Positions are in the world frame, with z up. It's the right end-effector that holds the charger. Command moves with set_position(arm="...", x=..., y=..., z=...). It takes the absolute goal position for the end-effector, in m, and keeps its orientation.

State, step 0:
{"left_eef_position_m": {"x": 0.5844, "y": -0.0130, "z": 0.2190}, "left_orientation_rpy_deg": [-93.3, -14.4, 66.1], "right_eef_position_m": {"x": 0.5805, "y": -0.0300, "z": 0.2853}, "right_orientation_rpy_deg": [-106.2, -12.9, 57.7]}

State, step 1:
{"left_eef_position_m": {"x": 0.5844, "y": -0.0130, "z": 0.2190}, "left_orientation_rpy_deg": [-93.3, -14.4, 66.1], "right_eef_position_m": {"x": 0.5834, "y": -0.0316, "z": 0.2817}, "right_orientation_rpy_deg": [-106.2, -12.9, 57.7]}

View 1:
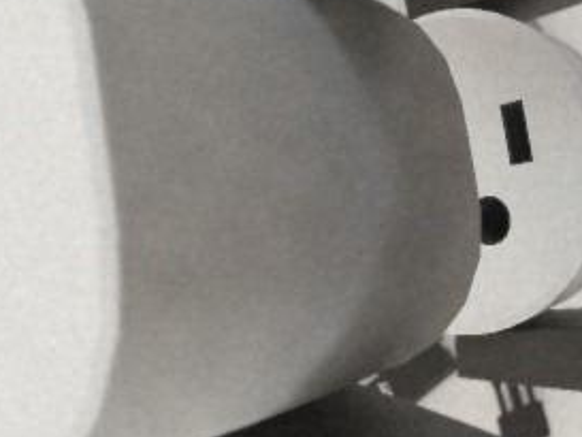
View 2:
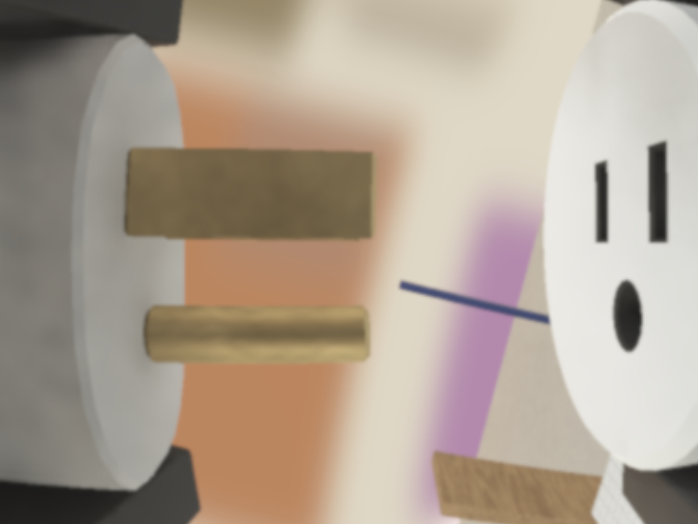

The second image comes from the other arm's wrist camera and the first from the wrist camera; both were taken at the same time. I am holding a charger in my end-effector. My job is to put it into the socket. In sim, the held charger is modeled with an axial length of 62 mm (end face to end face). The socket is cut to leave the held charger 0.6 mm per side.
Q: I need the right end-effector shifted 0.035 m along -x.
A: set_position(arm="right", x=0.5484, y=-0.0316, z=0.2817)
